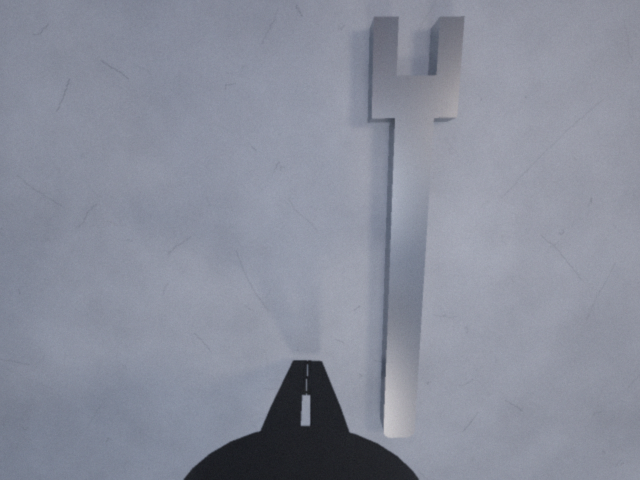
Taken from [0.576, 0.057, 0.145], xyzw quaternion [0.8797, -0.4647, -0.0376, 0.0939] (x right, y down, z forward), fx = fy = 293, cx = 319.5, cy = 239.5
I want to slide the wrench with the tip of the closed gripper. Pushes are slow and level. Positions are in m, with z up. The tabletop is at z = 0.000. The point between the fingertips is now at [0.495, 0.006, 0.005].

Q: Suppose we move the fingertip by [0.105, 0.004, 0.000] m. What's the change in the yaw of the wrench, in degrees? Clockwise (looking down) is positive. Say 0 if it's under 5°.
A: 0

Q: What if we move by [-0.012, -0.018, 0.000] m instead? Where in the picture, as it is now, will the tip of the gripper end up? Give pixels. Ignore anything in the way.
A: [321, 396]
